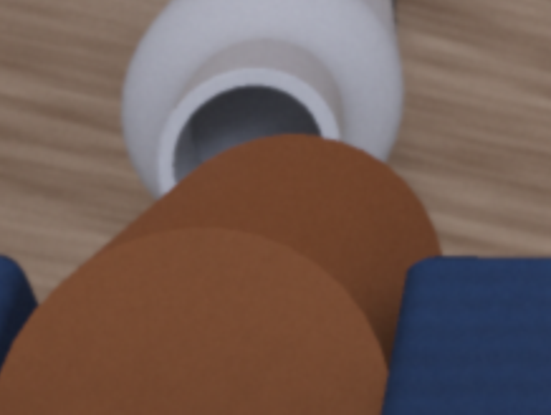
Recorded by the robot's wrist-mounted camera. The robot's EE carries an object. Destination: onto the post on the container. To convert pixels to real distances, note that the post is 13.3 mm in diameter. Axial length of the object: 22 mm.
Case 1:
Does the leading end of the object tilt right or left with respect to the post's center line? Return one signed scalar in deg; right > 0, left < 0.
9
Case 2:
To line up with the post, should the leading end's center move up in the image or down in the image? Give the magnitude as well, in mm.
up, 2 mm
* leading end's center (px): (289, 290)
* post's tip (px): (249, 158)
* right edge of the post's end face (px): (340, 153)
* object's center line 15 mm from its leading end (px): (230, 375)
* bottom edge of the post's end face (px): (247, 248)
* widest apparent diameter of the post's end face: 190 px
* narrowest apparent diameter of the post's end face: 174 px
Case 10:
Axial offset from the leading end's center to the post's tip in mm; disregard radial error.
Unclear from nearly end-on: probably 20 to 35 mm. A side view would help.
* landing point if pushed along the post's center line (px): (303, 180)
